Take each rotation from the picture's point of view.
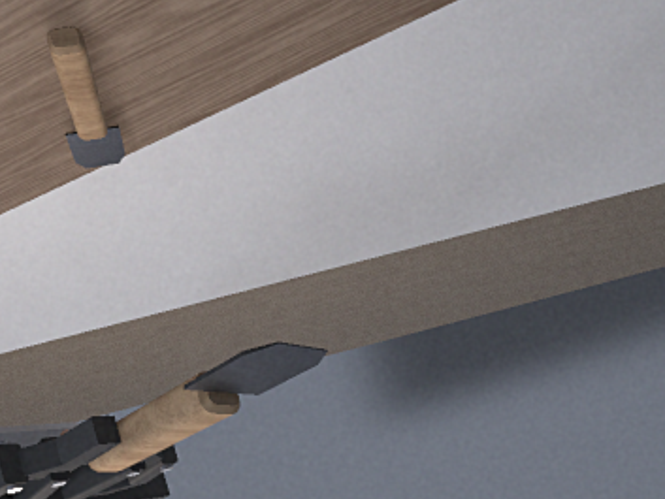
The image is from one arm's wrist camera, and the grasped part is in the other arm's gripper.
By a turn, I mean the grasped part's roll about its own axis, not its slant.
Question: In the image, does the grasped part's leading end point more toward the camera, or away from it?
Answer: toward
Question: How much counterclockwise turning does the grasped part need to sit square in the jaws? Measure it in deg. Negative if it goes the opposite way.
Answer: 4.9
